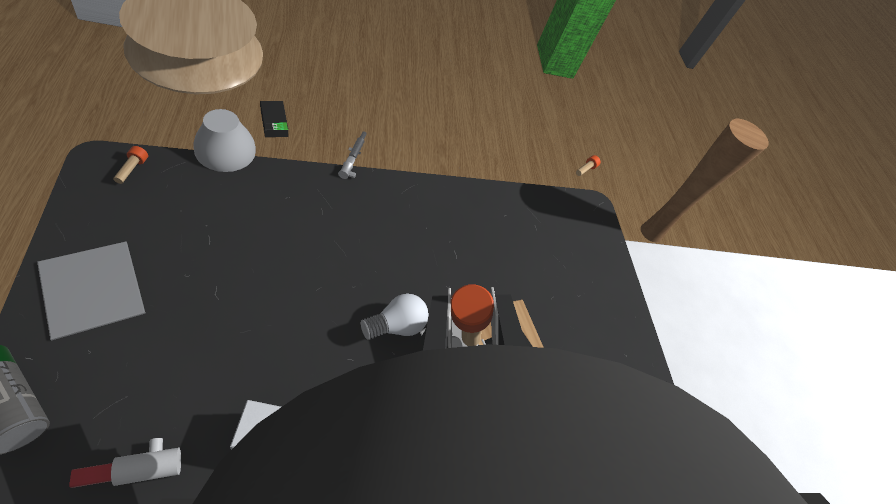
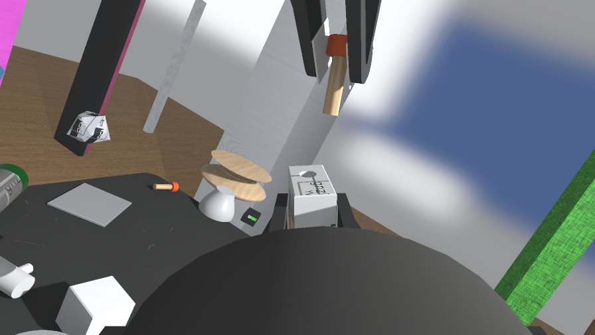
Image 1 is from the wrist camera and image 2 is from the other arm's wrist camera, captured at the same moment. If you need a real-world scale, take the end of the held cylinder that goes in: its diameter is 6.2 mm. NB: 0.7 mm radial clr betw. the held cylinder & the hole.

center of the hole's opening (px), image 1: (452, 346)
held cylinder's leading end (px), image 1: (471, 337)
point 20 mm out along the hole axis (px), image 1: (444, 340)
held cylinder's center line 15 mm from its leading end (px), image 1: (471, 321)
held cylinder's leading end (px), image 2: (330, 114)
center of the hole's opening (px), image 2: (307, 174)
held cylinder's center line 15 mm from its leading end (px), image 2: (337, 76)
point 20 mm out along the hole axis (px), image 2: (307, 129)
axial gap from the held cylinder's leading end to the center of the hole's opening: 27.2 mm
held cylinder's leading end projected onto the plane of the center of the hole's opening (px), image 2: (328, 177)
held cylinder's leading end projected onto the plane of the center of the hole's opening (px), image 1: (477, 344)
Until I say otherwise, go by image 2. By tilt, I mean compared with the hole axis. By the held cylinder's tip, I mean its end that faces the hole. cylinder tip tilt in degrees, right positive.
-9
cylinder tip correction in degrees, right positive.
9
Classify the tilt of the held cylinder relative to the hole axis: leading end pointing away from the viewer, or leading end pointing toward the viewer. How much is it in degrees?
9 degrees toward
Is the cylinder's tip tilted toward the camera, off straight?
Yes.
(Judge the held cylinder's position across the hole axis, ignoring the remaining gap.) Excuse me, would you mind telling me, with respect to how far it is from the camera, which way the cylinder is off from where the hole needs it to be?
Too near the camera
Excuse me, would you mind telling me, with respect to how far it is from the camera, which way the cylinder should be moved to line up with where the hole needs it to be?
Farther from the camera
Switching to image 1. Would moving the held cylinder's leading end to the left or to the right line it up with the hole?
left
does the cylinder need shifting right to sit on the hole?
no
